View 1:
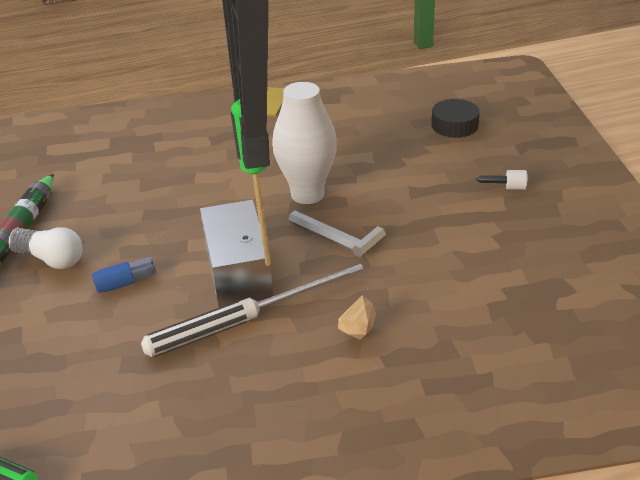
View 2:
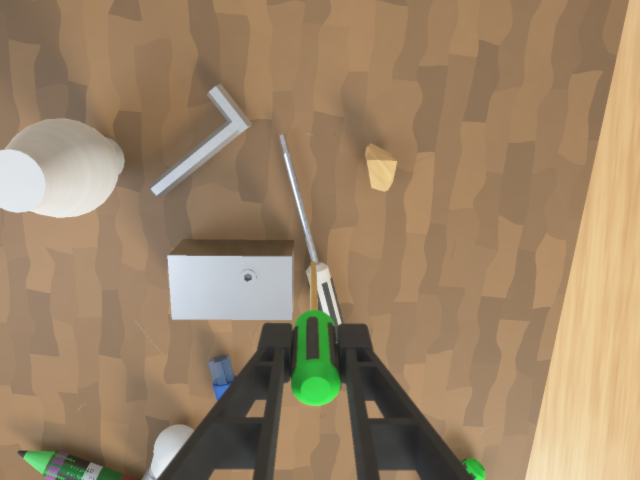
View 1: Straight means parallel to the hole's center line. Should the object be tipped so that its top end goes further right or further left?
right
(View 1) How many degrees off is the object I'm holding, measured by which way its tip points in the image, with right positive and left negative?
1.9°
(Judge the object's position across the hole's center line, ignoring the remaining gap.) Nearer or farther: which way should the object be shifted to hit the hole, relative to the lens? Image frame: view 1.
Farther
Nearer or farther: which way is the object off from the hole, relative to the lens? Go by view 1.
Nearer
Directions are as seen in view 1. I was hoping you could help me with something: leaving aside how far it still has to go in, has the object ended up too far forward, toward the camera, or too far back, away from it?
forward
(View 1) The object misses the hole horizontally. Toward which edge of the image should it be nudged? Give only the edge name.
left
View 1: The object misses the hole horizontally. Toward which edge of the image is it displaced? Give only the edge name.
right
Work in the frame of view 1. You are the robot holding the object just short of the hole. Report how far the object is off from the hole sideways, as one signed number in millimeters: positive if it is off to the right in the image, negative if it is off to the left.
+12.1 mm
